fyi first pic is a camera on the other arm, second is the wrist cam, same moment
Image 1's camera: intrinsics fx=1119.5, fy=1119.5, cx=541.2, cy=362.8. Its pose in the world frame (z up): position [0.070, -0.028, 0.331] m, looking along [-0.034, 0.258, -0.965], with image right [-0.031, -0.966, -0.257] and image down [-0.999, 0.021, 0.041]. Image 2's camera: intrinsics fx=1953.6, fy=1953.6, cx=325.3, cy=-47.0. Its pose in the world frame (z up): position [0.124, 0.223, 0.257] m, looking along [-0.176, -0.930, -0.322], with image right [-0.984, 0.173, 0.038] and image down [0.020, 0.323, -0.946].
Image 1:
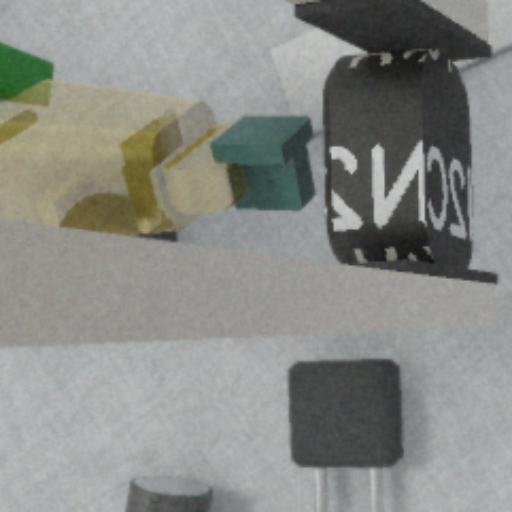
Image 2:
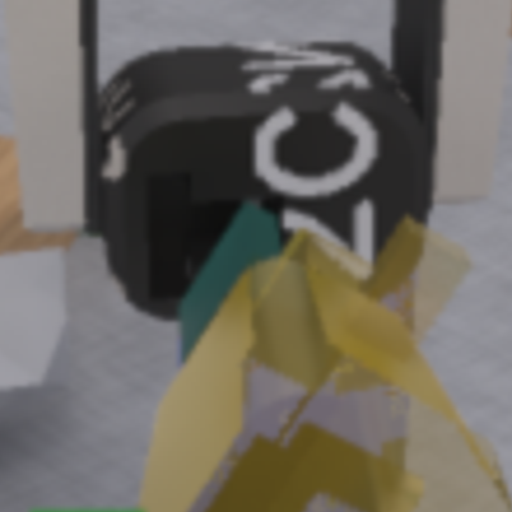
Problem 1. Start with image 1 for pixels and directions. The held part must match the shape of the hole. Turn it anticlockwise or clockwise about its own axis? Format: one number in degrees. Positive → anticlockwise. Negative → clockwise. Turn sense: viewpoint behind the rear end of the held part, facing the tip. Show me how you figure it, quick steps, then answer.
Across its tip, its midline runs from (296,132) to (309,201)
Matched to the hole, that would run from (304,130) to (301,204)
So it's rolled about 32° clockwise
Final answer: 32

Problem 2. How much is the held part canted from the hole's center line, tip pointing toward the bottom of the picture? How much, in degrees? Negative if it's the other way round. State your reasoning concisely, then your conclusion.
Tip at (302,167)
50 mm back along its center line: (32,161)
If it were straight, that would be at (32,185)
The difference has a component of 23.9 px toward the top of the picture
At about 5.97 px/mm, that's 23.9 / 5.97 = 4.0 mm
Its rear end leans asin(4.0 / 50) = 5° that way, so its tip points toward the bottom of the picture
Final answer: 5
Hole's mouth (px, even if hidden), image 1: (355,138)
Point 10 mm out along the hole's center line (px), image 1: (297,142)
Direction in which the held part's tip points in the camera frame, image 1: [0.97, 0.06, -0.22]
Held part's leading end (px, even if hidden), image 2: (268,280)
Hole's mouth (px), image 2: (215,233)
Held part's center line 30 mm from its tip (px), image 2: (292,442)
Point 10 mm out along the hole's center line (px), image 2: (228,276)
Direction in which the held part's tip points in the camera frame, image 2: [-0.09, -0.29, 0.95]
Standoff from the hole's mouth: 9.6 mm
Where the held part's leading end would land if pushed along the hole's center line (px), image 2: (254,239)
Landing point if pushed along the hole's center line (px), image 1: (358,163)
